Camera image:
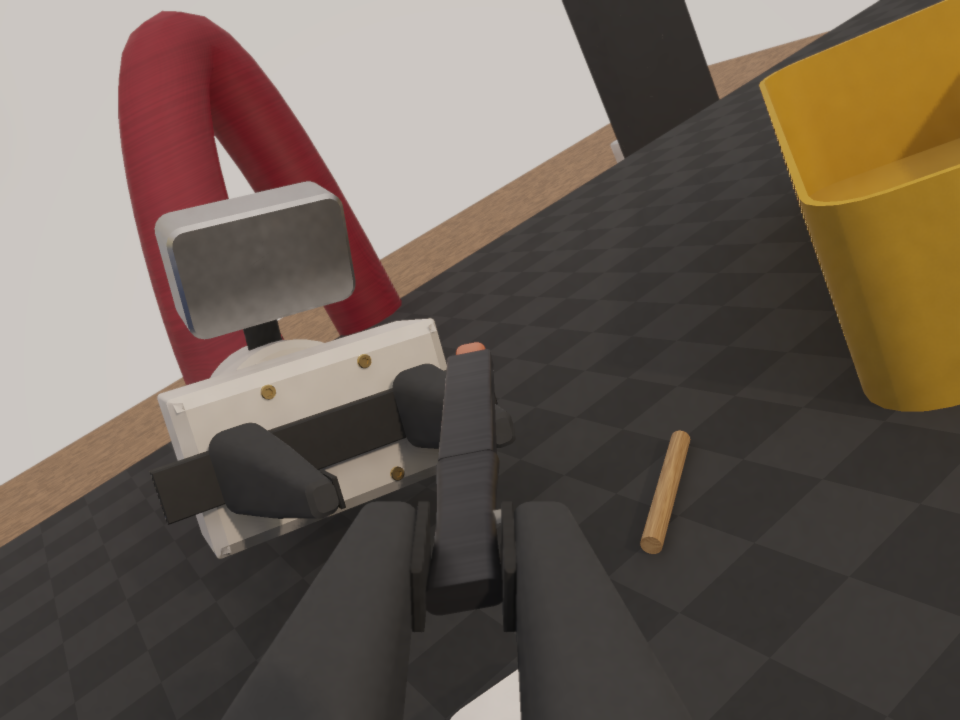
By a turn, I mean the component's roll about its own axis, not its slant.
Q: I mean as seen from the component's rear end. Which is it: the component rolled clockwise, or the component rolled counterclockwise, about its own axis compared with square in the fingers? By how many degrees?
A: 12° counterclockwise
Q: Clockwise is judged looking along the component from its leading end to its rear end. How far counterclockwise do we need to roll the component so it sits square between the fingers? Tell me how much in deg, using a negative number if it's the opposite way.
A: +12
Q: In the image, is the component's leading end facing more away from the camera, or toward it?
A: Away
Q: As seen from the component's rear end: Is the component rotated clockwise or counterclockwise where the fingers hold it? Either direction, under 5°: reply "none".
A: Counterclockwise
